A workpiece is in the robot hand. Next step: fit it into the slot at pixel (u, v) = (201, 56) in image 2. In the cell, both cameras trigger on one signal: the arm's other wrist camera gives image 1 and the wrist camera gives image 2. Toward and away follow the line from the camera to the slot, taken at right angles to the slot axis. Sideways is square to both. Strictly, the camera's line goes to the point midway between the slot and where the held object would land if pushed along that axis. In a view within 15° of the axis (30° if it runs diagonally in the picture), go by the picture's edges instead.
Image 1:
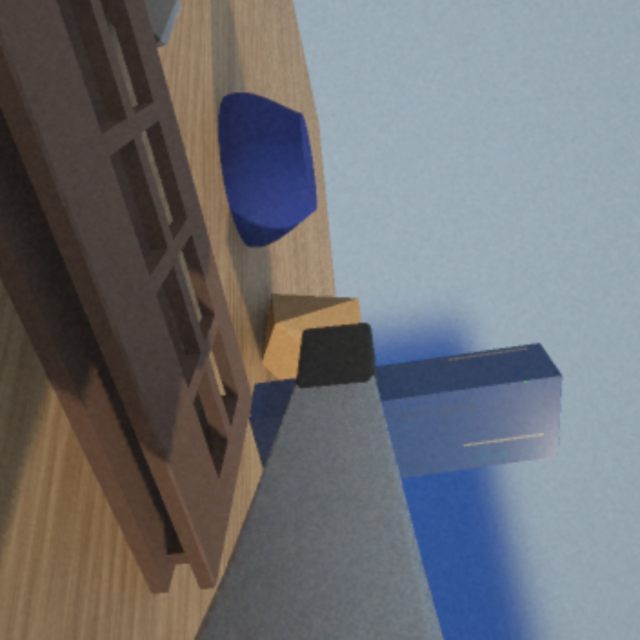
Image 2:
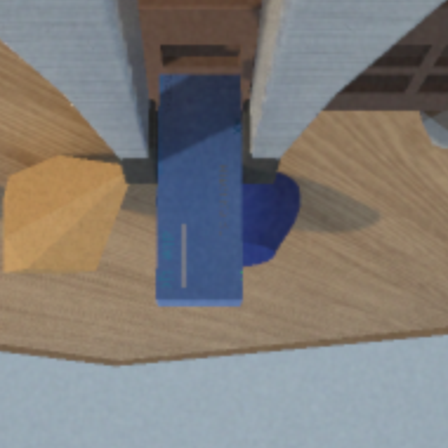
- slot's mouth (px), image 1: (212, 423)
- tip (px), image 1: (262, 440)
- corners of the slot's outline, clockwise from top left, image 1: (205, 366), (228, 440), (219, 480), (192, 403)
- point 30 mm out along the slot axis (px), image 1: (365, 406)
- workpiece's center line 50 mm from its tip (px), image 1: (532, 401)
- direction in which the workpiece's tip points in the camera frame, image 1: [-0.99, 0.15, 0.02]
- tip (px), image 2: (199, 83)
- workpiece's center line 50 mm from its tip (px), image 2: (199, 289)
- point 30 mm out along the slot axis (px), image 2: (201, 169)
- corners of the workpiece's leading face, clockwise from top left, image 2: (159, 73), (240, 74), (238, 92), (161, 92)
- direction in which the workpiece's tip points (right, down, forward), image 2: [0.00, -0.99, 0.17]
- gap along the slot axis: 10 mm
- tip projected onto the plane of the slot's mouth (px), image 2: (200, 44)
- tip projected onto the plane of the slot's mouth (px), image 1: (206, 446)

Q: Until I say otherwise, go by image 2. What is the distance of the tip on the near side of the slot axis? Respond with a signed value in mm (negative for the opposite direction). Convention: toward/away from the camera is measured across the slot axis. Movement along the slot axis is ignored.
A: 5

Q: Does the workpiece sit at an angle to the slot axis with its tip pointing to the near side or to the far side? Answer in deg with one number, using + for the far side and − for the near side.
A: -2.4

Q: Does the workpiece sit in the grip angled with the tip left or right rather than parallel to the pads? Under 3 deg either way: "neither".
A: neither

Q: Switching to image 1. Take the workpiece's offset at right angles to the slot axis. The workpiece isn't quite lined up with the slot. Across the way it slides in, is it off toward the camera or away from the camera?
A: toward

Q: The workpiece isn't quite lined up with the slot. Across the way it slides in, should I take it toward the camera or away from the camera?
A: away
